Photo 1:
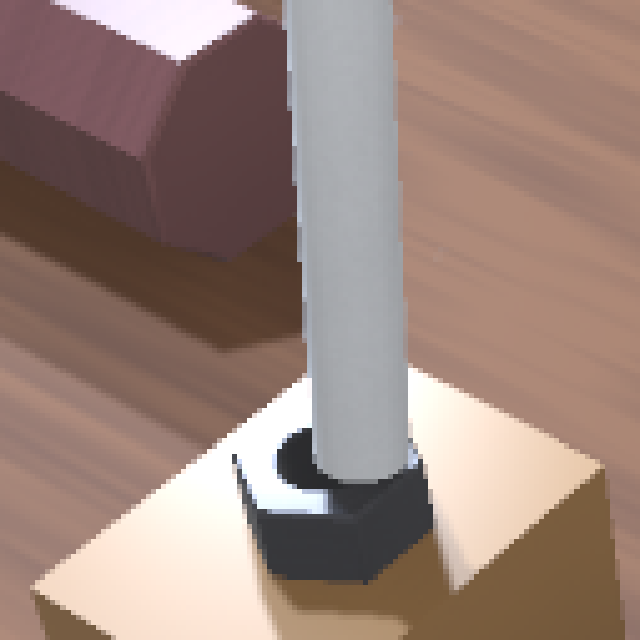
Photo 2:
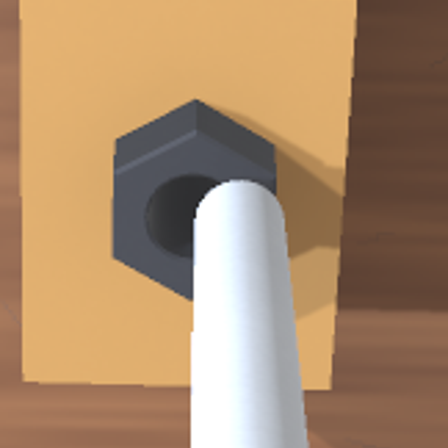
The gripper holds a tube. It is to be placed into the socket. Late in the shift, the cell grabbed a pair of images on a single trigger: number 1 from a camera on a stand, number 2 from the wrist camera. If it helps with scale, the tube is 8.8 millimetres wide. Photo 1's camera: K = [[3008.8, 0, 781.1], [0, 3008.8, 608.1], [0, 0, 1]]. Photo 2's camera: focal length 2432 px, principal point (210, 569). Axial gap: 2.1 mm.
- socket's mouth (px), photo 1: (326, 455)
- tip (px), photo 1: (362, 454)
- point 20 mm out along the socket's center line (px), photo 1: (290, 287)
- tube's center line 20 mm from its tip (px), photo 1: (352, 265)
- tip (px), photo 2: (239, 224)
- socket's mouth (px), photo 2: (193, 218)
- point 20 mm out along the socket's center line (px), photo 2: (194, 309)
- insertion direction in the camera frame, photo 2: [-0.01, -0.54, 0.84]
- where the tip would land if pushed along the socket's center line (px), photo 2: (239, 215)
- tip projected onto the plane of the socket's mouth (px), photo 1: (365, 471)
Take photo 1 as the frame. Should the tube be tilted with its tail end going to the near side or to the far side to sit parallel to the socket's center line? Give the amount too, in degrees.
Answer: near side, 7 deg
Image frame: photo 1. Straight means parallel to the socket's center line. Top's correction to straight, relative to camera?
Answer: 7° toward the camera.
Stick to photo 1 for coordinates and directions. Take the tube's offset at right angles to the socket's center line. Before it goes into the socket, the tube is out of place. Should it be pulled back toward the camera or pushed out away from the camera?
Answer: Pushed out
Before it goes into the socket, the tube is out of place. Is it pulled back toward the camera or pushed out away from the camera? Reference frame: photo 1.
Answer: Pulled back
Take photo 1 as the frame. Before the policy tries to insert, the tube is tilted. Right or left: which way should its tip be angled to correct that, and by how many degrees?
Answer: Right, 7 degrees
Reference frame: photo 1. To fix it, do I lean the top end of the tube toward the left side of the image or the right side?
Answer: Left side
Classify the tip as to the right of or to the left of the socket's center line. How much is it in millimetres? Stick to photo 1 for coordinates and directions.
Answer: right, 3.2 mm
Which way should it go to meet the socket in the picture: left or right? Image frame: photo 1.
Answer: Left
